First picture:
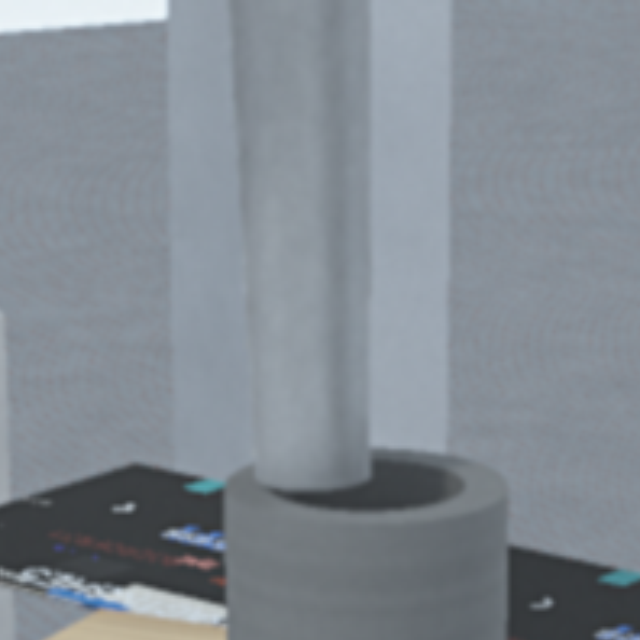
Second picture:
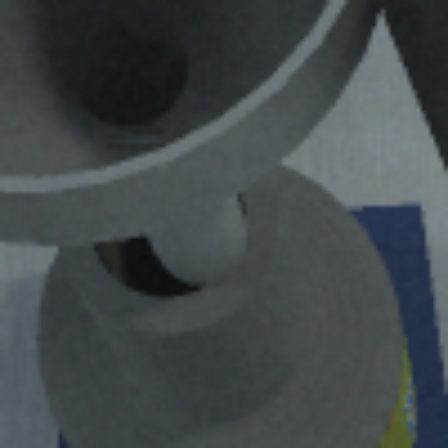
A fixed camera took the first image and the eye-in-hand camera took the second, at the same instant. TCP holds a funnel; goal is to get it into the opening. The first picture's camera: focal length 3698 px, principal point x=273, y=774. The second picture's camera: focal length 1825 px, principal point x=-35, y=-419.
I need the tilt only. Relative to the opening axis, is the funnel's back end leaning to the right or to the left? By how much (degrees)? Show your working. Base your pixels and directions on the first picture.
Tip at x=313, y=476
30 mm back along its center line: x=302, y=86
If it were straight, that would be at x=312, y=88
The difference has a component of 10.3 px to the left
At about 13.36 px/mm, that's 10.3 / 13.36 = 0.8 mm
Its back end leans asin(0.8 / 30) = 2° that way, so its tip points to the right
Final answer: 2° left
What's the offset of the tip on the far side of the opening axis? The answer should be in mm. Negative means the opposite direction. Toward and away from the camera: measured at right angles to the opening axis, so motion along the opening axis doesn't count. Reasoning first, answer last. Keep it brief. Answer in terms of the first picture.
The first picture: tip at x=313, y=476, opening at x=366, y=484
The second picture: tip at x=201, y=237, opening at x=165, y=217
Let g be the gap along the axis, d the offset away from the first picture's camera, and s the offset to the right in the first picture
s ≈ -4.2 mm
In the first picture it looks 0.6 mm out along the axis: 0.96 g + 0.27 d = 0.6
In the second picture it looks 2.3 mm across the axis (right is positive): -0.78 d - 0.62 s = 2.3
Solving: g = 0.5 mm, d = 0.4 mm
Final answer: 0.4
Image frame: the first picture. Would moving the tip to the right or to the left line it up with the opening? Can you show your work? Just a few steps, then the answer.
Tip at x=313, y=476, opening at x=366, y=484
Gap along the axis ≈ 0.6 mm
Pushed straight in, it lands at x=313, y=483
Its miss has a component of 53.6 px to the left
Scale that way ≈ 12.91 px/mm
Offset = 53.6 / 12.91 = 4.2 mm
Final answer: right
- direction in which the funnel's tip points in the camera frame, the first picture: [0.03, 0.95, 0.31]
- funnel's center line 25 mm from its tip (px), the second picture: x=163, y=149
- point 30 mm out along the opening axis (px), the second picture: x=112, y=93
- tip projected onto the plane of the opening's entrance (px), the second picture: x=201, y=239
